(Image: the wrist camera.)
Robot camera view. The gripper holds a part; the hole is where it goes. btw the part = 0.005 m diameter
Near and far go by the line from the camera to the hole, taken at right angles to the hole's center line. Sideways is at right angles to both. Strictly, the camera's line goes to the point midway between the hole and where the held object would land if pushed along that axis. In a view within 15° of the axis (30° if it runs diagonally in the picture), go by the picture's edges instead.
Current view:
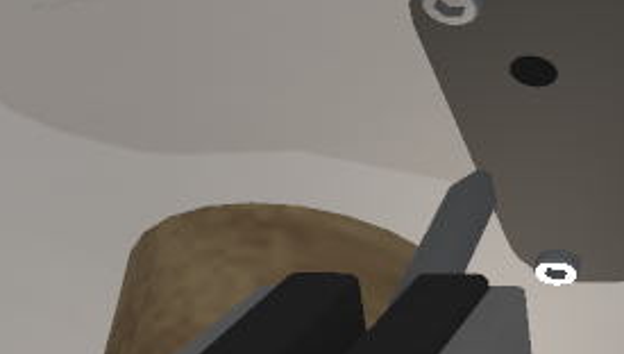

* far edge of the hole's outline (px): (529, 85)
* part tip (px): (482, 176)
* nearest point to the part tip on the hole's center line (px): (507, 155)
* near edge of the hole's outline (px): (538, 56)
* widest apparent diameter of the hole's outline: 49 px
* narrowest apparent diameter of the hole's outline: 30 px
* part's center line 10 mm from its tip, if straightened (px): (455, 260)
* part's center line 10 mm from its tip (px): (444, 253)
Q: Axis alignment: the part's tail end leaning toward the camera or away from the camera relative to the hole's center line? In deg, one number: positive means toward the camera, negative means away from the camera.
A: 4
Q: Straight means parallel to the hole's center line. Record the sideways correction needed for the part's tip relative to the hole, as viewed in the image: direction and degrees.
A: Left, 6°
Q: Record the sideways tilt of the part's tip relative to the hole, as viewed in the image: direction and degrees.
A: Right, 6°
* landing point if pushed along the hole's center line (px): (510, 92)
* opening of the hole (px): (533, 71)
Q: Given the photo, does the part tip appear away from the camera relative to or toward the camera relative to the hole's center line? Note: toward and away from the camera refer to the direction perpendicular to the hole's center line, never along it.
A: away
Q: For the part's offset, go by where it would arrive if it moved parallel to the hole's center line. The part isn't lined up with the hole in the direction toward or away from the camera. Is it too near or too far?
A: Too far
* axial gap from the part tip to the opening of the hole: 12 mm
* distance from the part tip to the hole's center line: 5 mm
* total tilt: 8°
